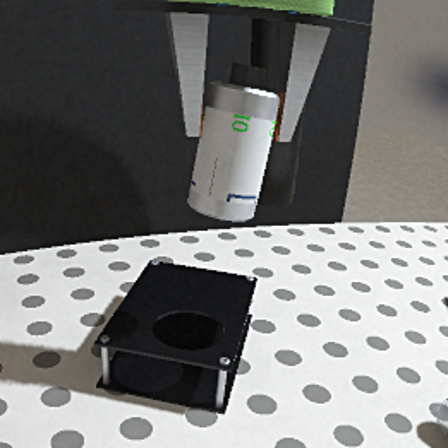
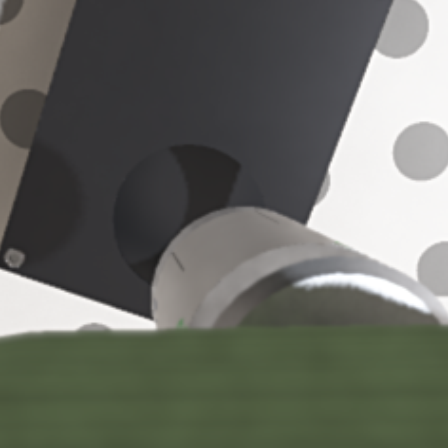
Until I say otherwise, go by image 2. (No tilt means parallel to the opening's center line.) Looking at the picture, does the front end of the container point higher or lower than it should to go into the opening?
lower
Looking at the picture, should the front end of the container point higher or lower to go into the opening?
higher
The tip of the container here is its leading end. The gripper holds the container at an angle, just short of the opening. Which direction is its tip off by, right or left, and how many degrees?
Left, 8 degrees
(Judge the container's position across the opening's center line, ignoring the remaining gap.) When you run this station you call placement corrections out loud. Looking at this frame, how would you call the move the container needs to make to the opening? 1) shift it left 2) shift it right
1
